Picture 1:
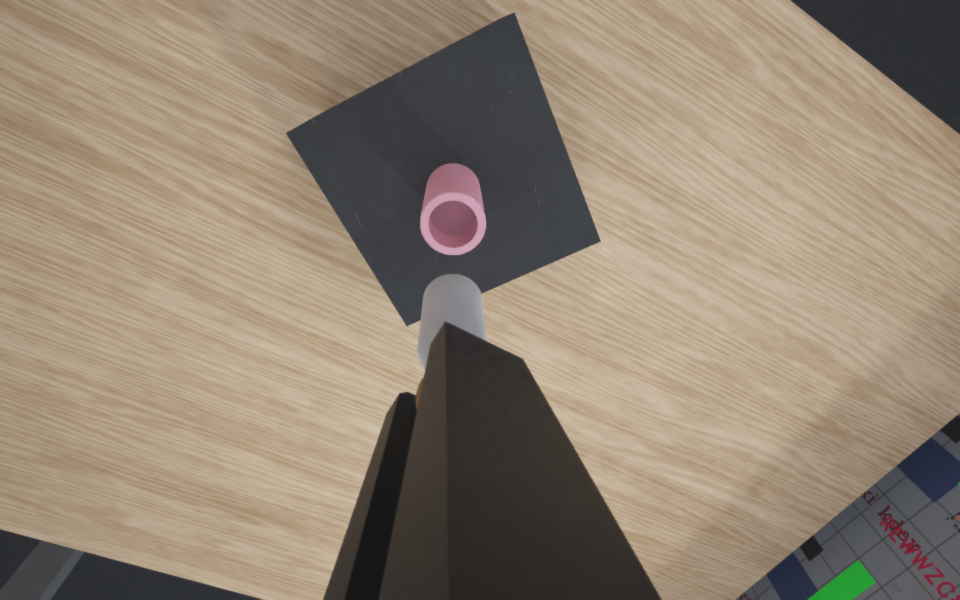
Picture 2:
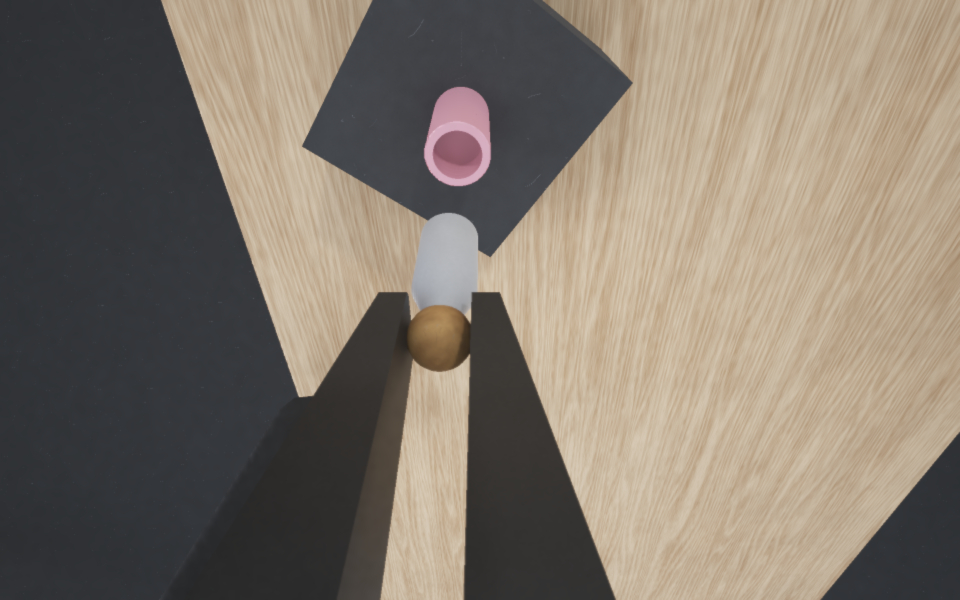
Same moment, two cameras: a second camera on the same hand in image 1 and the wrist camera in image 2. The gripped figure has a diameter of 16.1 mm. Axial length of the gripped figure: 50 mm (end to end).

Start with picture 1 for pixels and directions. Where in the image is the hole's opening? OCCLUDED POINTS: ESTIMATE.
(453, 224)
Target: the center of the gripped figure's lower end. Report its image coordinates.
(452, 299)
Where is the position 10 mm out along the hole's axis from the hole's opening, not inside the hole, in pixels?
(453, 233)
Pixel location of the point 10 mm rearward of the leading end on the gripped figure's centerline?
(452, 317)
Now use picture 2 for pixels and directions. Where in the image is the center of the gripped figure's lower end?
(449, 237)
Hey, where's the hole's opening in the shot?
(457, 155)
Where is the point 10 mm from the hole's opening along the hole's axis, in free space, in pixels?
(456, 165)
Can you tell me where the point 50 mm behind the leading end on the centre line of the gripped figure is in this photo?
(437, 359)
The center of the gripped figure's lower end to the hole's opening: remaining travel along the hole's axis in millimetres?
63.2 mm
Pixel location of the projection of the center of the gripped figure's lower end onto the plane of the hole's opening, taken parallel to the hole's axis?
(457, 155)
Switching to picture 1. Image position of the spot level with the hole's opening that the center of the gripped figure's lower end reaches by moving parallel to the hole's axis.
(453, 224)
